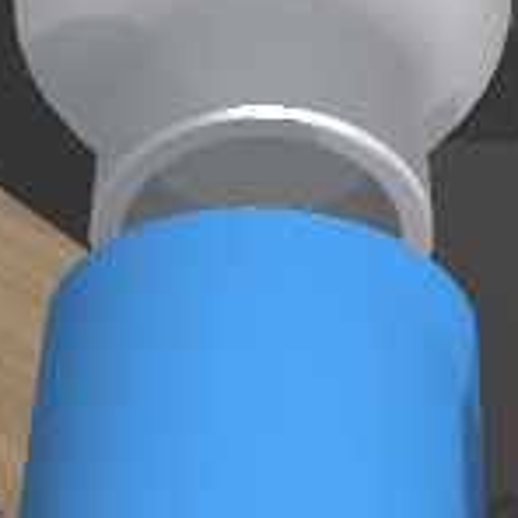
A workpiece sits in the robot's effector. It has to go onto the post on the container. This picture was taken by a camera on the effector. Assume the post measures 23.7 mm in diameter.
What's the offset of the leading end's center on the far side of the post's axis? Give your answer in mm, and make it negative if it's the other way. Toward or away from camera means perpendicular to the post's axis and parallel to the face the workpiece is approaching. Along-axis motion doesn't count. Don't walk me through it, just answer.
0.0
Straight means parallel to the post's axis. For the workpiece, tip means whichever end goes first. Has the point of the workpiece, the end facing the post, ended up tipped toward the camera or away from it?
Toward the camera
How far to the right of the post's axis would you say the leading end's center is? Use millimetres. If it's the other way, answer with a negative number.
0.0
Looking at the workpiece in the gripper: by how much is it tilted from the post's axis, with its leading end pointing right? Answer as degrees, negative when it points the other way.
2
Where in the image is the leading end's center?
(261, 337)
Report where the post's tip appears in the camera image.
(261, 243)
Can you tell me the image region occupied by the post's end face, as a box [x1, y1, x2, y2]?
[97, 117, 426, 360]
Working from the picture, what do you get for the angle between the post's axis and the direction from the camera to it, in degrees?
45
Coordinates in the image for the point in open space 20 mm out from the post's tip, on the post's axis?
(260, 483)
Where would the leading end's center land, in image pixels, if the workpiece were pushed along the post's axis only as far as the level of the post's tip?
(262, 243)
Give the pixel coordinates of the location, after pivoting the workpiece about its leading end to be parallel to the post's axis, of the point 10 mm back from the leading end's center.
(260, 461)
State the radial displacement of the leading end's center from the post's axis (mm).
0.0
